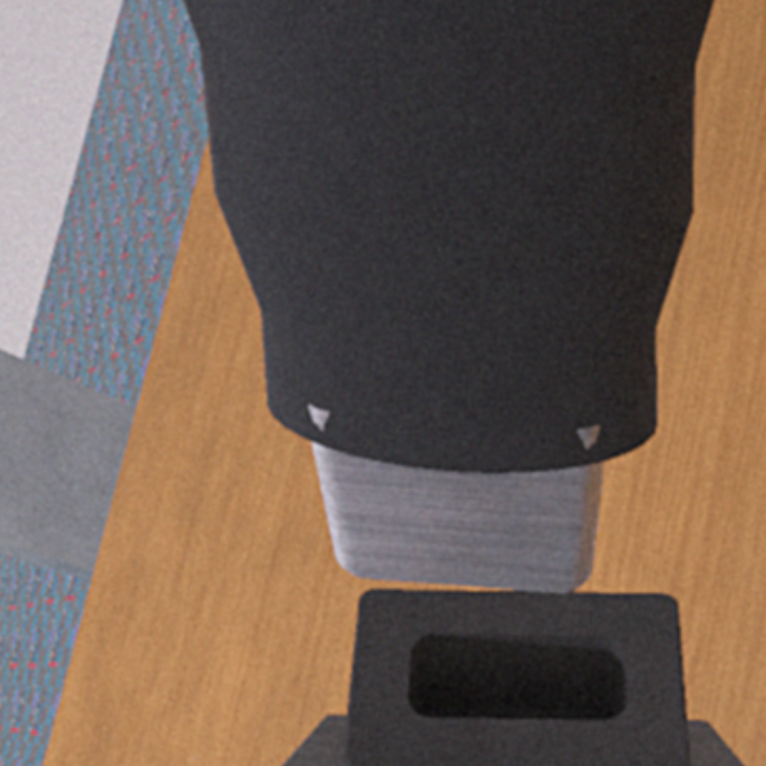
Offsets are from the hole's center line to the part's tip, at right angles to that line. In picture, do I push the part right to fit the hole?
Yes
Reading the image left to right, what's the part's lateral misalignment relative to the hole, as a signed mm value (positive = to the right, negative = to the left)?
-3.9 mm
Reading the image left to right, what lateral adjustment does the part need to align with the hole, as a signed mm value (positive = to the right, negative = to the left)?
+3.9 mm
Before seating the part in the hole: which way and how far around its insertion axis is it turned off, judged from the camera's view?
clockwise 4°
